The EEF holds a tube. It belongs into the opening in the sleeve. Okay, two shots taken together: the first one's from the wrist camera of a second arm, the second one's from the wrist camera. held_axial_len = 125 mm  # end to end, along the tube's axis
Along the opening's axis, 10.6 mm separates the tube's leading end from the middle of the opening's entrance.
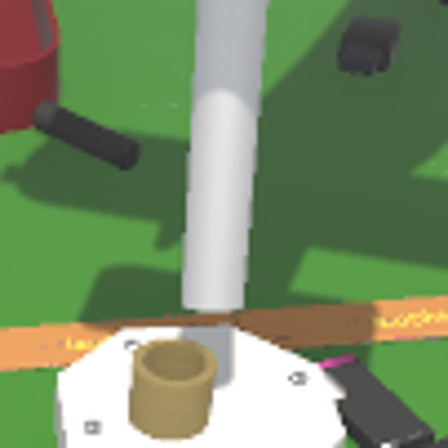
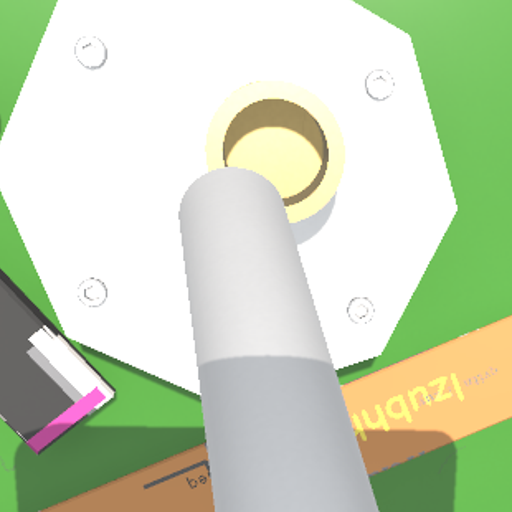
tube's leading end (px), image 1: (212, 304)
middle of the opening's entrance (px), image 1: (174, 361)
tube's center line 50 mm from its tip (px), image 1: (230, 41)
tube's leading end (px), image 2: (232, 216)
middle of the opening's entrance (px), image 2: (276, 153)
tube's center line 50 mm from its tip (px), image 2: (287, 470)
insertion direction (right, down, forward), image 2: [-0.18, -0.34, 0.93]
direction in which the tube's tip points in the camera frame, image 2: [-0.25, -0.62, 0.75]
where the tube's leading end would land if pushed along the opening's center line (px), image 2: (233, 206)
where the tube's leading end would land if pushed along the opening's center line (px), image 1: (206, 347)
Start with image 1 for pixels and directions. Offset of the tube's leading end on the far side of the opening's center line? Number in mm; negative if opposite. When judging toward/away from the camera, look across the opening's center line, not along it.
6.5
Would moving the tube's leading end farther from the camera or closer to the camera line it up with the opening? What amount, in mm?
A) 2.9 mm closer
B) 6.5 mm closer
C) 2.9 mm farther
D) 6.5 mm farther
B
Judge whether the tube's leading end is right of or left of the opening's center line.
right
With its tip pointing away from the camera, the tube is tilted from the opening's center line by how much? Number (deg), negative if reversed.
-19
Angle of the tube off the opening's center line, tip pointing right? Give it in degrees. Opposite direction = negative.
4
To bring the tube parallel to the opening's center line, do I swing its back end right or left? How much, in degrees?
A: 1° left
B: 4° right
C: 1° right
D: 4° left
B
